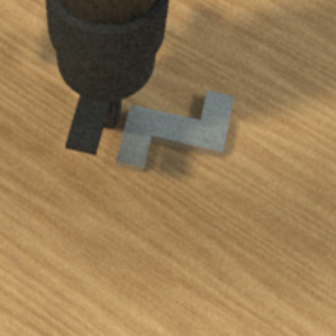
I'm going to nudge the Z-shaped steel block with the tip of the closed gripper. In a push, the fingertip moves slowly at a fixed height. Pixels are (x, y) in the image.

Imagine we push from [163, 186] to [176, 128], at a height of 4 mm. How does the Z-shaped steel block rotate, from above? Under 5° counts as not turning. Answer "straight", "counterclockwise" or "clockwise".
straight
